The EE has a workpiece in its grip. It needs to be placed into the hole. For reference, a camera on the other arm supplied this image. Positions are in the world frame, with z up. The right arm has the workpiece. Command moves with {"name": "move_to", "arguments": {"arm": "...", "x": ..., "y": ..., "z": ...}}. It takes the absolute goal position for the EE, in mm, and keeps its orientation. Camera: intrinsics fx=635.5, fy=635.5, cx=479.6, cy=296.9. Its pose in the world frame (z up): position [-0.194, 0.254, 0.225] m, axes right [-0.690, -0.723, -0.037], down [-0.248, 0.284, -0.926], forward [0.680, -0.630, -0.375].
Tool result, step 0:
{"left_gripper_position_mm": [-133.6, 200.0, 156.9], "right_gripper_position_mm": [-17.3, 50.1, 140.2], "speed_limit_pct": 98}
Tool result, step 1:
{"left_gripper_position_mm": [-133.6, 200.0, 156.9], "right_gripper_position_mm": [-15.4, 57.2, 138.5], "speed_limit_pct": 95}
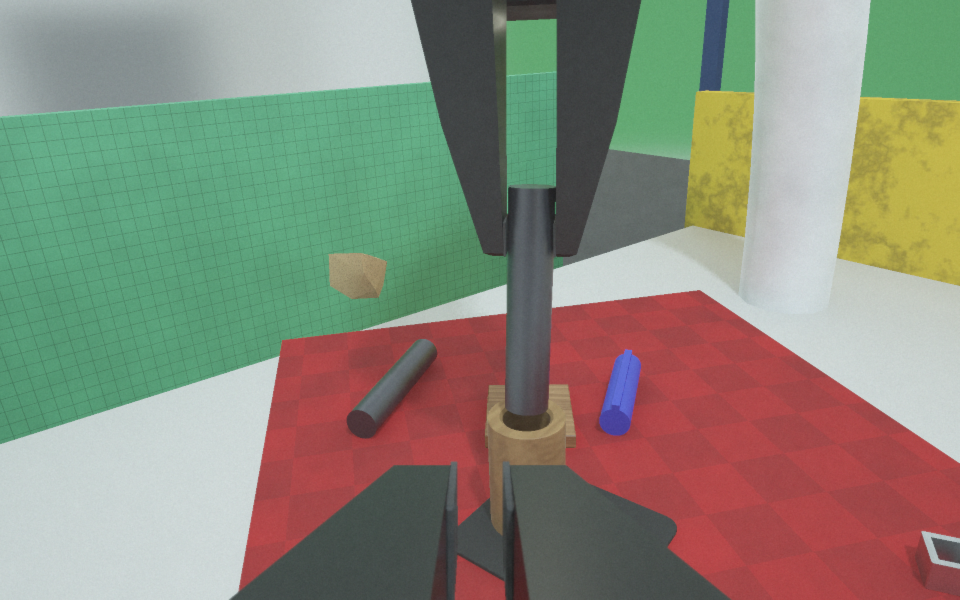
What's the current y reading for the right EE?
57.2

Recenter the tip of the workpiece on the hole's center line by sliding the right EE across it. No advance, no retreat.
{"name": "move_to", "arguments": {"arm": "right", "x": -16.1, "y": 58.1, "z": 138.5}}

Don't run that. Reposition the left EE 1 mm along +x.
{"name": "move_to", "arguments": {"arm": "left", "x": -132.6, "y": 200.0, "z": 156.9}}
